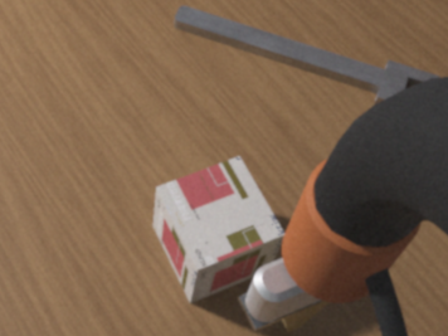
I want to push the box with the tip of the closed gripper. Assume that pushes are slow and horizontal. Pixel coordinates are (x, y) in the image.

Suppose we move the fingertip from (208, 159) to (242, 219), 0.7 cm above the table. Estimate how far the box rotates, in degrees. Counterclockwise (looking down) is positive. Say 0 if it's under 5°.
-16
